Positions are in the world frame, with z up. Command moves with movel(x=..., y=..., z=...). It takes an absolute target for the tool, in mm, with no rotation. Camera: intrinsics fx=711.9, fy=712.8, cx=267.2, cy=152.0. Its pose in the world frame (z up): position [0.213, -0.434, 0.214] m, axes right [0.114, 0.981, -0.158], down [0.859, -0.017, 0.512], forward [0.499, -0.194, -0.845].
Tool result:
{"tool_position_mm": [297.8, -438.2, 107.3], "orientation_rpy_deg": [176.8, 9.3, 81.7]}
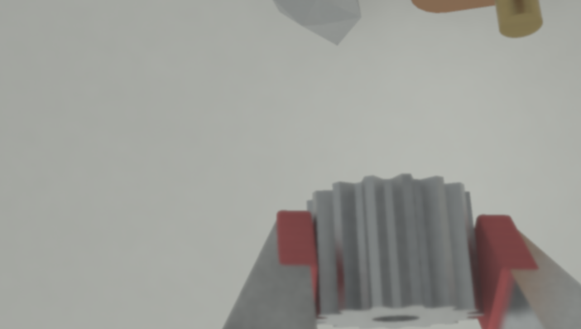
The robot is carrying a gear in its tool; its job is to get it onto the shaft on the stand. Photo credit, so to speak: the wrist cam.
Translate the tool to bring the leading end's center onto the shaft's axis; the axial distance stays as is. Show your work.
Now at [297.8, -438.2, 107.3]
Move by [-7.7, 27.5, 3.4]
x: 297.8 - 7.7 = 290.1
y: -438.2 + 27.5 = -410.7
z: 107.3 + 3.4 = 110.7
Answer: movel(x=290.1, y=-410.7, z=110.7)
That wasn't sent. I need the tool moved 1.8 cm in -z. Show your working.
Now at [297.8, -438.2, 107.3]
Move by [0.0, 0.0, -18.0]
x: 297.8 + 0.0 = 297.8
y: -438.2 + 0.0 = -438.2
z: 107.3 - 18.0 = 89.3
Answer: movel(x=297.8, y=-438.2, z=89.3)
